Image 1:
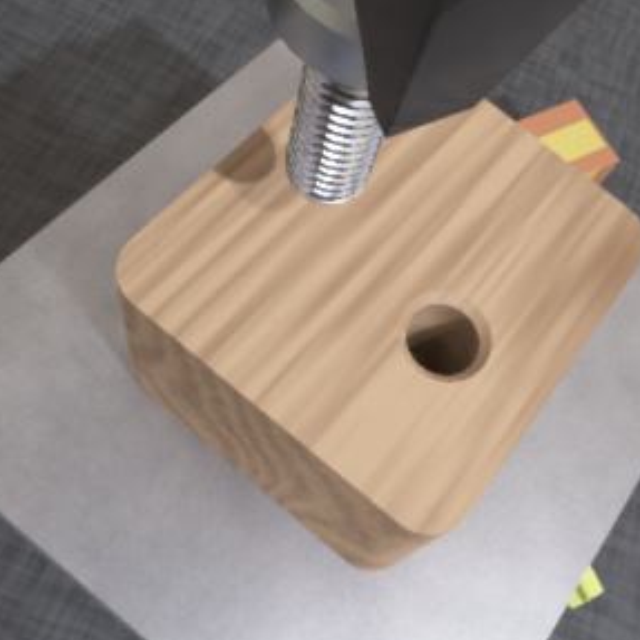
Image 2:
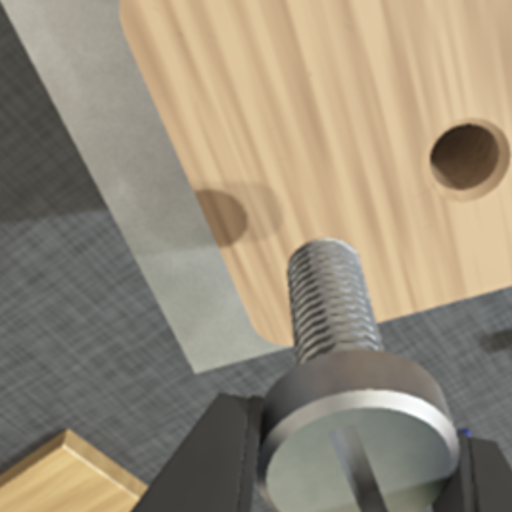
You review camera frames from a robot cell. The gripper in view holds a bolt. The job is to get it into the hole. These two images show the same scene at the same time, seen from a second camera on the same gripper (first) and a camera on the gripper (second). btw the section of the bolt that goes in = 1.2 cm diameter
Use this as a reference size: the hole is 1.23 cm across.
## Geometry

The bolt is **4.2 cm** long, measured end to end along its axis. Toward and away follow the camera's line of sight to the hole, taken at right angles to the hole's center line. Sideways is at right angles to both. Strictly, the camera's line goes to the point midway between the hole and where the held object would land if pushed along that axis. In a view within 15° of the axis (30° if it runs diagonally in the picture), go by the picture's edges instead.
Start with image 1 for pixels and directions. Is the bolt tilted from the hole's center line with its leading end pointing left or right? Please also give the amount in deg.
Left, 1°
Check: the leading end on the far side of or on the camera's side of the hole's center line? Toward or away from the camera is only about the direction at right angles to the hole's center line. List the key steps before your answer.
Image 1: leading end at (326, 169), hole at (445, 335)
Image 2: leading end at (323, 268), hole at (466, 161)
Let g be the gap along the axis, d the offset away from image 1's camera, and s the offset to the right in image 1
s ≈ -26.6 mm
In image 1 it looks 8.7 mm out along the axis: 0.46 g + 0.87 d + 0.19 s = 8.7
In image 2 it looks 3.4 mm out along the axis: 0.46 g - 0.89 d = 3.4
Solving: g = 18.8 mm, d = 5.9 mm
Answer: Far side
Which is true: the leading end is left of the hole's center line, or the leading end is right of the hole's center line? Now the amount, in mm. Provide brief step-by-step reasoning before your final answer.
Leading end at (326, 169), hole at (445, 335)
Gap along the axis ≈ 19.2 mm
Pushed straight in, it lands at (308, 234)
Its miss has a component of 166.7 px left
Scale that way ≈ 6.28 px/mm
Offset = 166.7 / 6.28 = 26.5 mm
Answer: Left, 26.5 mm
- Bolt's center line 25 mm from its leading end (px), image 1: (358, 58)
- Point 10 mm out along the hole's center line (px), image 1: (463, 310)
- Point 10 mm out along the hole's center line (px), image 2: (479, 186)
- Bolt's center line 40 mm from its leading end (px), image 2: (357, 461)
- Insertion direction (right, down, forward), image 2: [-0.08, -0.57, 0.82]
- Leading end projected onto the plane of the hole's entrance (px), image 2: (317, 211)
